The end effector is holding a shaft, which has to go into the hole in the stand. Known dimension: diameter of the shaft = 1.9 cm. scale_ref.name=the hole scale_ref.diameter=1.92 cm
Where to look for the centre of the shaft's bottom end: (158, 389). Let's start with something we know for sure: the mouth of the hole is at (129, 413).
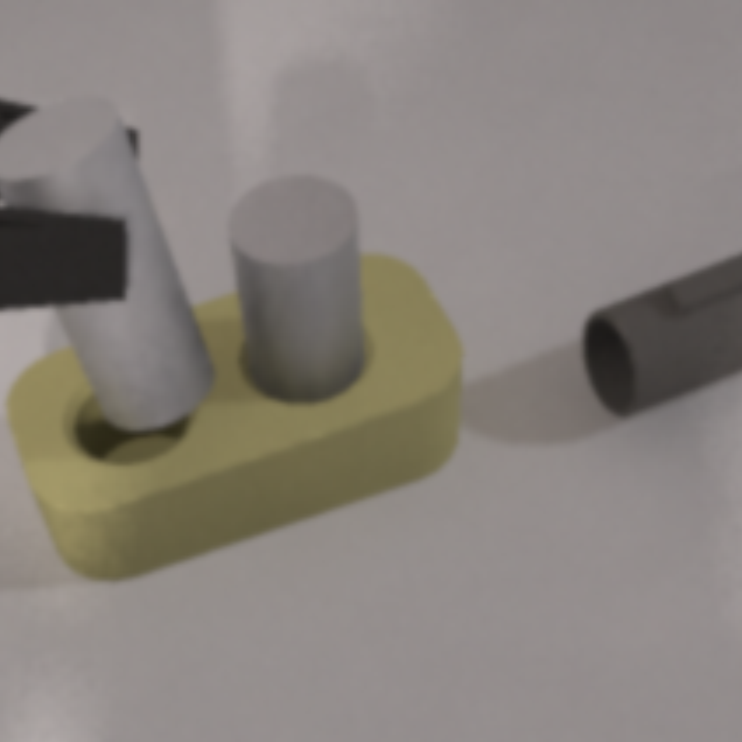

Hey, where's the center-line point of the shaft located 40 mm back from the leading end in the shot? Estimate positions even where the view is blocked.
(55, 146)
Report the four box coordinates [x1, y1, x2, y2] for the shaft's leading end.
[102, 350, 214, 430]
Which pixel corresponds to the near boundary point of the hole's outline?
(140, 455)
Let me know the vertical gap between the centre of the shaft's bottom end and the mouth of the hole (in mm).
5 mm
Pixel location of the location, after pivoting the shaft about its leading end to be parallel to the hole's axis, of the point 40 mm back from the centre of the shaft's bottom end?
(101, 161)
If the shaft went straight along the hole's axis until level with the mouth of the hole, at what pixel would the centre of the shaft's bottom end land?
(163, 410)
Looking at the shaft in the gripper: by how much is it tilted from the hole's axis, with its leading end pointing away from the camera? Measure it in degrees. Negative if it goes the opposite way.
-10
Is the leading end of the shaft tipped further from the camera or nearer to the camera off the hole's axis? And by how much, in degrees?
nearer, 10°
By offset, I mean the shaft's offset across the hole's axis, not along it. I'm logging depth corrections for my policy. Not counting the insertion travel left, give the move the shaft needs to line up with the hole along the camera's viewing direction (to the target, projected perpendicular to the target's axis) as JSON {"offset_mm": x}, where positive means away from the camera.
{"offset_mm": 1}
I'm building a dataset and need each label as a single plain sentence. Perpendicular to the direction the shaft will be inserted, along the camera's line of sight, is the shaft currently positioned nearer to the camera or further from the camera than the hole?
It is positioned nearer to the camera.
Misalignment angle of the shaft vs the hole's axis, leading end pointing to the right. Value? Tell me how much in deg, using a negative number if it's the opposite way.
8
